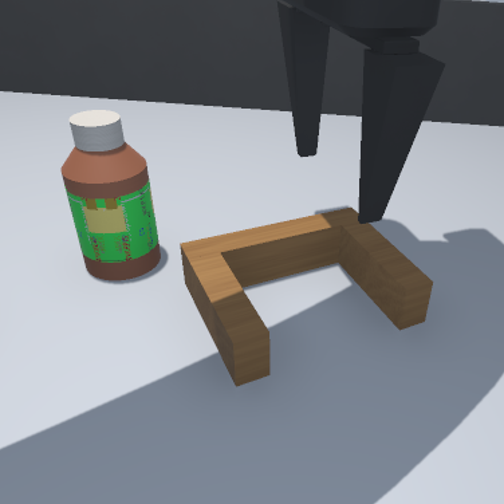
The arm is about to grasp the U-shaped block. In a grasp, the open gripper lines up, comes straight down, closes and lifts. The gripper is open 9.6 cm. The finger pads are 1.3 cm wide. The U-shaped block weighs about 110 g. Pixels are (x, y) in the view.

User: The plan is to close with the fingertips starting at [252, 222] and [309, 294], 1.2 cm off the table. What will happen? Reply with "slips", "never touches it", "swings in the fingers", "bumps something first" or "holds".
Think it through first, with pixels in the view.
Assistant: Way in: clear.
The fingers overlap it by 2.0 cm from their tips.
Width at the pads: 1.9 cm
Once gripped, the pads press on it head-on.
Weight: about 110 g
Center of mass: [294, 272], 2.8 cm horizontally from the middle of where it's gripped
The pads can hold that.
Answer: holds
